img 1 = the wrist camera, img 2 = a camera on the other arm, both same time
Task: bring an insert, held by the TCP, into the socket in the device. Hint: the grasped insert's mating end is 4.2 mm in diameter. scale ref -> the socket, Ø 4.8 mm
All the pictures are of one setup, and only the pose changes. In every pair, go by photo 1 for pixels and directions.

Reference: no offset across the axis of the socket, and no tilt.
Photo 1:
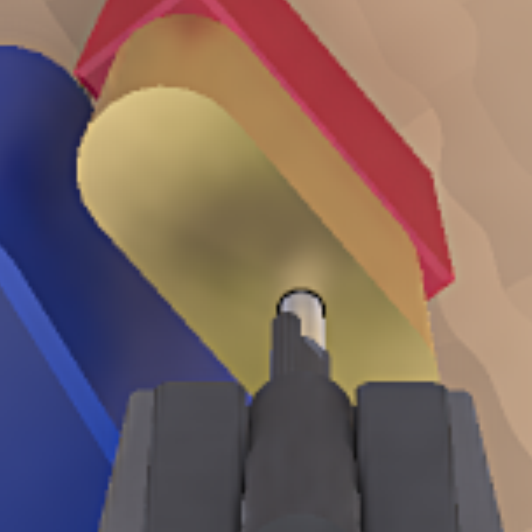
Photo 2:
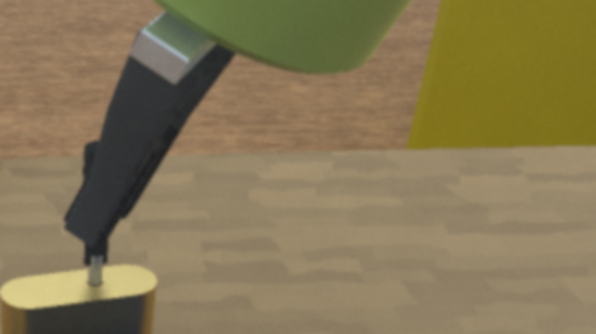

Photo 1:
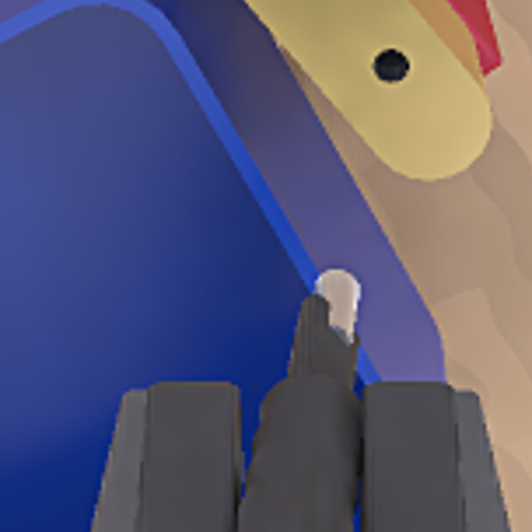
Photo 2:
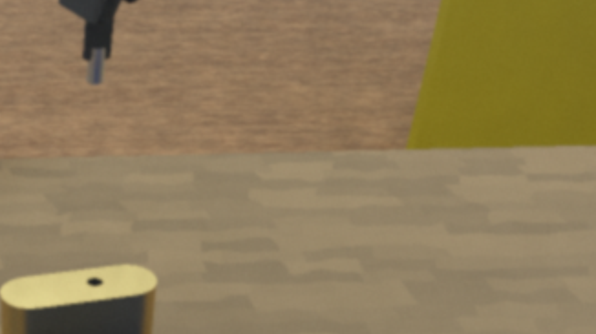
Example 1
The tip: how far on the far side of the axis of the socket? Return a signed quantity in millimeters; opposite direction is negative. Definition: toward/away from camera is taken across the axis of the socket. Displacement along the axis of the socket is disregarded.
0

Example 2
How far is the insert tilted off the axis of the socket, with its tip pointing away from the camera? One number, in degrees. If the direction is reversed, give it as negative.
-4
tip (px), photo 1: (337, 287)
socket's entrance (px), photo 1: (391, 66)

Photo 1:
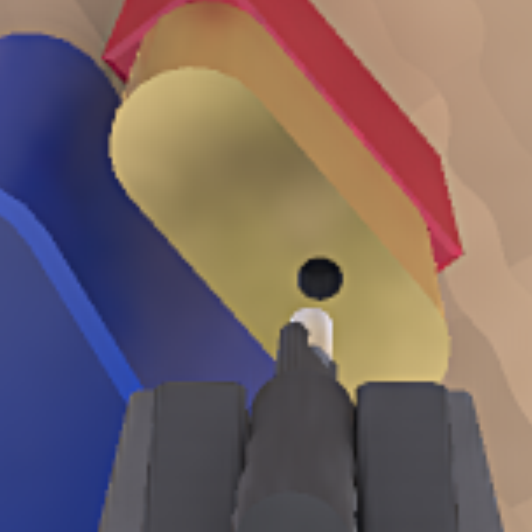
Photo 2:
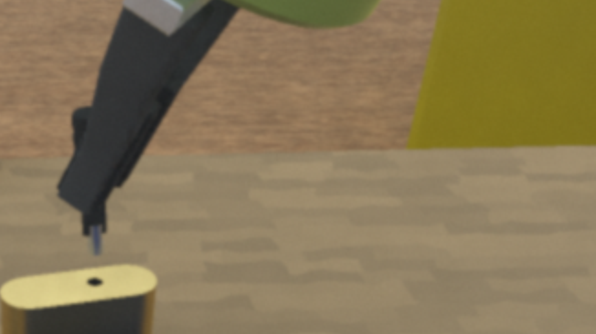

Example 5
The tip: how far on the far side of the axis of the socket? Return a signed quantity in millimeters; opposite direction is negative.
0

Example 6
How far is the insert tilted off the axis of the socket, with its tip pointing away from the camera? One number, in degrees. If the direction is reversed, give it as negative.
4
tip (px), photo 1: (311, 327)
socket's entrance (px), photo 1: (320, 278)

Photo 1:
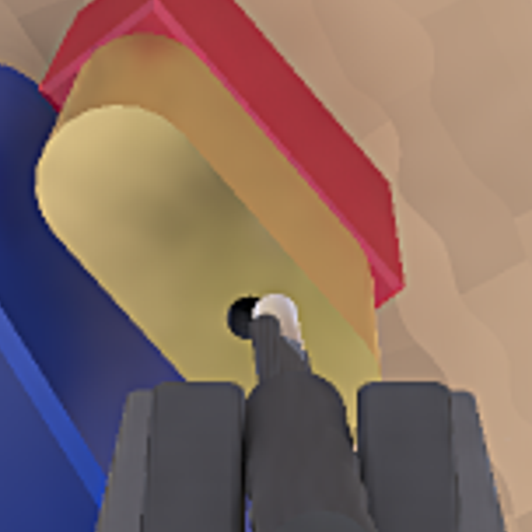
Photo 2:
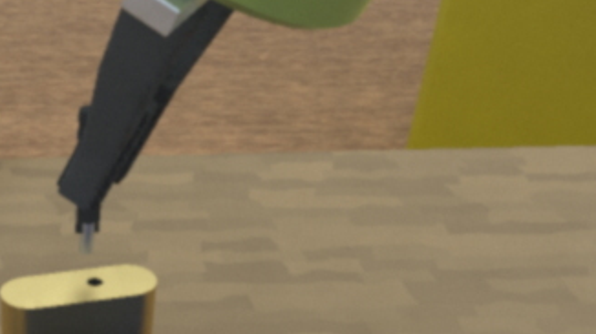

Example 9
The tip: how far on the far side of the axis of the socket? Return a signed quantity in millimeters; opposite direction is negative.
-4

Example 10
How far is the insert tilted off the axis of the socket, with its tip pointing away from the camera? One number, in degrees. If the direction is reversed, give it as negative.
1
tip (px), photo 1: (274, 313)
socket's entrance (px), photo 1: (249, 318)

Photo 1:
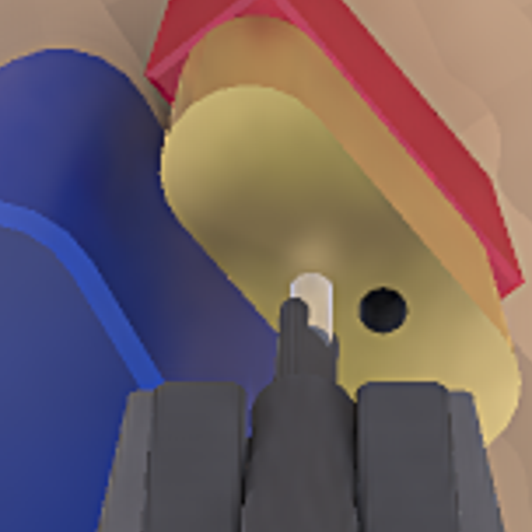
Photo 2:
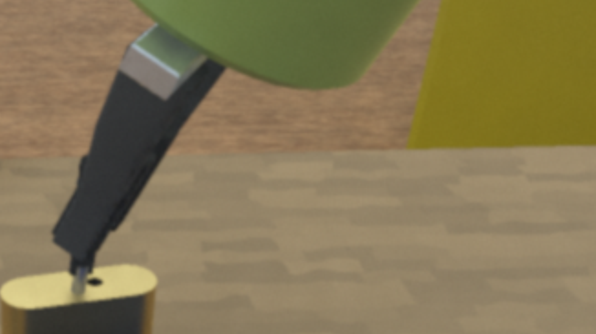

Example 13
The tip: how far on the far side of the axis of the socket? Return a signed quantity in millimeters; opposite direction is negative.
-3

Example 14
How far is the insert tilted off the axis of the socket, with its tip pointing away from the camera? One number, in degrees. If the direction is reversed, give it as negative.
-7
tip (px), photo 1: (311, 291)
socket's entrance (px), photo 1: (382, 310)

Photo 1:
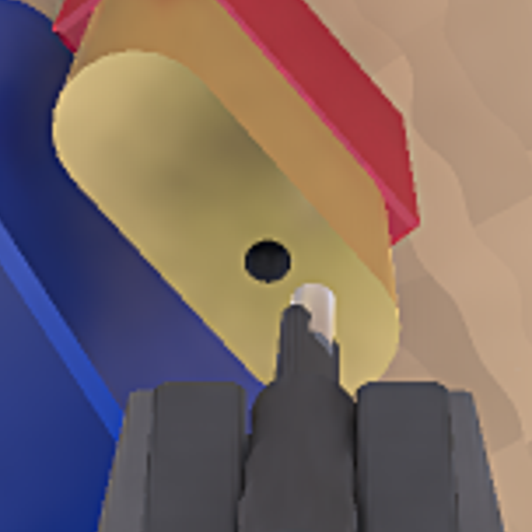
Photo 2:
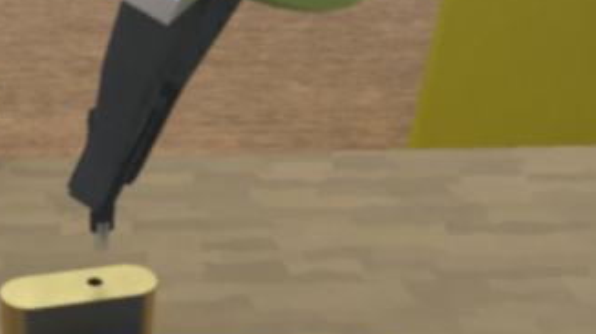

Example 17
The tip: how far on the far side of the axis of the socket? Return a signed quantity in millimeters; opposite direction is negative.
0

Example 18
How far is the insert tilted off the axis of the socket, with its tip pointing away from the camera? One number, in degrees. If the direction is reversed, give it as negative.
0
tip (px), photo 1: (313, 301)
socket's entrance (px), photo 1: (267, 261)
